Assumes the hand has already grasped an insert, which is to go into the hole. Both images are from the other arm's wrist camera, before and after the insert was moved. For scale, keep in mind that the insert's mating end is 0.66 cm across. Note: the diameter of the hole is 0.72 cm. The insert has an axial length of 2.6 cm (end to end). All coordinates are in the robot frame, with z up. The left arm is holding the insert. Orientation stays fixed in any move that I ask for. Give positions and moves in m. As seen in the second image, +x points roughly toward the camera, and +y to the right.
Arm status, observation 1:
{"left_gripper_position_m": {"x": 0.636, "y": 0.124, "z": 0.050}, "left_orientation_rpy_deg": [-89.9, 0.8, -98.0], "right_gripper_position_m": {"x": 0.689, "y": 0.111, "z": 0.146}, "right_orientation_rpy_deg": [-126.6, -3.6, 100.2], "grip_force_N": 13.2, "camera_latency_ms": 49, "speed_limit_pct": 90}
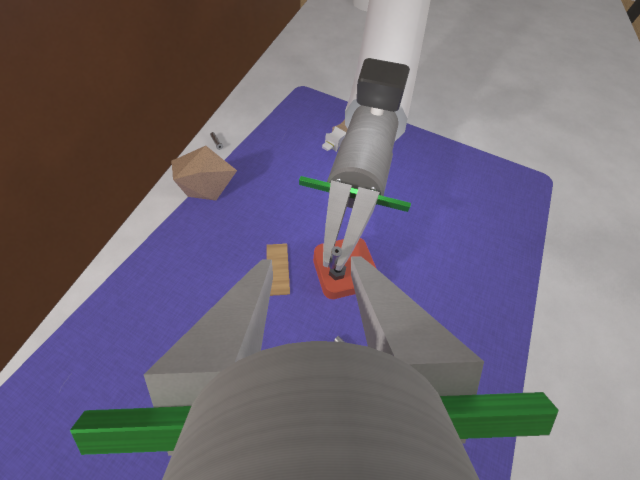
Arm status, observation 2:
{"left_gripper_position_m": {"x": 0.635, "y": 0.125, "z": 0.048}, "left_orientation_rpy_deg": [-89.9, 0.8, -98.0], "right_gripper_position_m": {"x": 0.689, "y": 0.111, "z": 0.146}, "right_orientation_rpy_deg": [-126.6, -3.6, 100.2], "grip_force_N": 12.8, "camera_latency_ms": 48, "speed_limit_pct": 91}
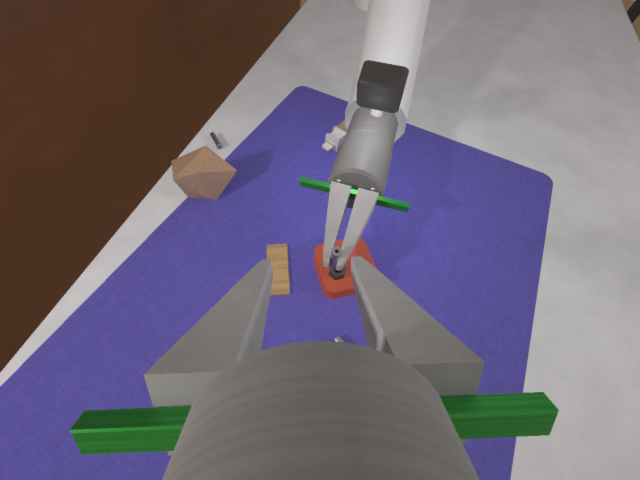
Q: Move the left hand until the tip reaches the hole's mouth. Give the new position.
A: {"x": 0.631, "y": 0.131, "z": 0.037}
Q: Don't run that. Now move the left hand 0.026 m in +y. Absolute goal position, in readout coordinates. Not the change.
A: {"x": 0.635, "y": 0.151, "z": 0.048}
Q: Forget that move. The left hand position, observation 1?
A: {"x": 0.636, "y": 0.124, "z": 0.050}
